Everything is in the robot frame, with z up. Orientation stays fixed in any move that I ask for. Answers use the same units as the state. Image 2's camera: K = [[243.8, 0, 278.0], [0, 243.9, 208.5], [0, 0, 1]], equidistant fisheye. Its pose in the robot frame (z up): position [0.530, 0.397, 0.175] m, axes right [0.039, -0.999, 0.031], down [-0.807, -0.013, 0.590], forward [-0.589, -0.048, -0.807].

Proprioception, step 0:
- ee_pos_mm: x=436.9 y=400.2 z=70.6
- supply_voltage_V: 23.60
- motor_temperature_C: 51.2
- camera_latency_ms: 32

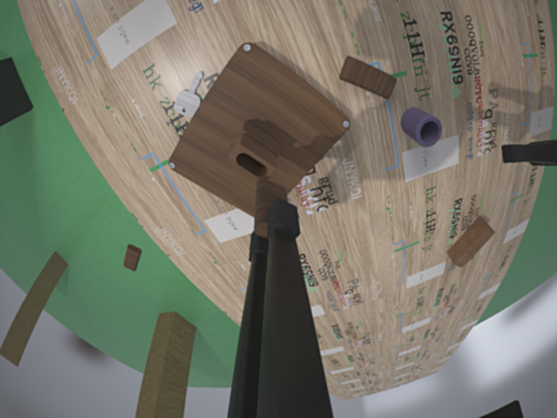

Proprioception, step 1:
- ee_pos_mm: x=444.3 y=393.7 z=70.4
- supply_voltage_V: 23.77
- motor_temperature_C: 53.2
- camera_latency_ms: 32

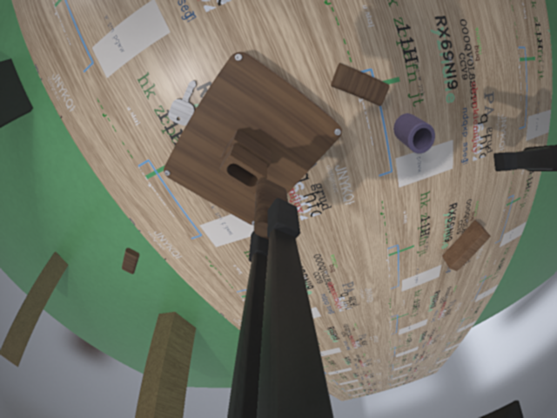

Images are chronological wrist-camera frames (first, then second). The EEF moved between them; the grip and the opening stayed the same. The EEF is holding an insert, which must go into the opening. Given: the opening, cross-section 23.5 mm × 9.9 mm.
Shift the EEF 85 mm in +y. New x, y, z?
x=444.3 y=478.7 z=70.4
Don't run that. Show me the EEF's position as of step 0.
x=436.9 y=400.2 z=70.6
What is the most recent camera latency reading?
32 ms
